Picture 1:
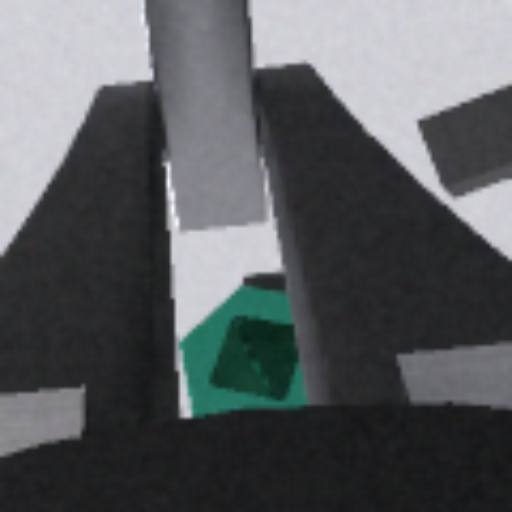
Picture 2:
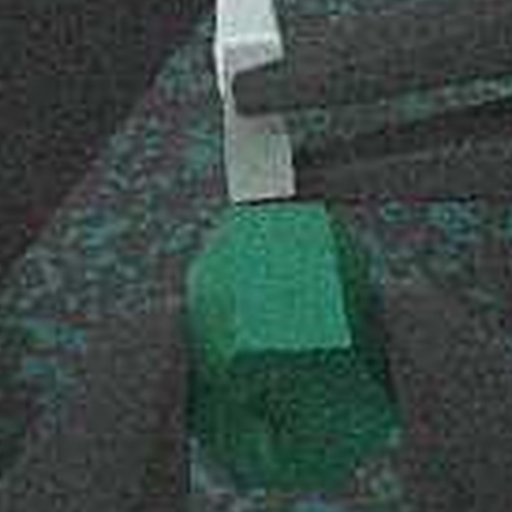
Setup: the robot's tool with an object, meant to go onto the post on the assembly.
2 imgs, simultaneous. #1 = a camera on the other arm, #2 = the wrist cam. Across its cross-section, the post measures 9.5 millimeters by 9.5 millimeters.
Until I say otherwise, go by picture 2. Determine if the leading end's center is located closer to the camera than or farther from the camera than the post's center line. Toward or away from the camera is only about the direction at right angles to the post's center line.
Farther
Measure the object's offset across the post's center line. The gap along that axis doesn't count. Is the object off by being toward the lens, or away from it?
Away from the lens, 2.4 mm.
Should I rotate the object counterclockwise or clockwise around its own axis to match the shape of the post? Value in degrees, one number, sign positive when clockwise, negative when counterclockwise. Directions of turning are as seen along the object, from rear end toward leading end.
+25
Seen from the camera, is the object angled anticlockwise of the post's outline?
Yes
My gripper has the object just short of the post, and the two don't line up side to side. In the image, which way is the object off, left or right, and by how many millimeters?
Right, 1.0 mm
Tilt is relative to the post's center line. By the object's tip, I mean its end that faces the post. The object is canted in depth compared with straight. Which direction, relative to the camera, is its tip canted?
Toward the camera
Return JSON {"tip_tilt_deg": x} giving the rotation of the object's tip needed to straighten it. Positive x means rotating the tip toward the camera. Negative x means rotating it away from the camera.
{"tip_tilt_deg": -11}
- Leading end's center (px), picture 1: [258, 356]
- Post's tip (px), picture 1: [217, 191]
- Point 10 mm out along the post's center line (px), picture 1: [225, 250]
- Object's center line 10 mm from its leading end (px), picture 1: [277, 399]
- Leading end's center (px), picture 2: [276, 268]
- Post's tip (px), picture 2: [259, 168]
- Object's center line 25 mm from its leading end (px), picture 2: [292, 414]
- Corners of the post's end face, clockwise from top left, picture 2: [223, 140], [289, 133], [295, 195], [230, 201]
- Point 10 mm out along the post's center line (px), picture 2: [261, 192]
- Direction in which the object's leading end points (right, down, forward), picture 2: [-0.01, -0.52, 0.85]
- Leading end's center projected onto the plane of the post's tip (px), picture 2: [267, 183]
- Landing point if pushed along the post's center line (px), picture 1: [241, 196]
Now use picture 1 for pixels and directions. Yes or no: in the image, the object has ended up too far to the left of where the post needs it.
No
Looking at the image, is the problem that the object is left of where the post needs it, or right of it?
It's right of it.
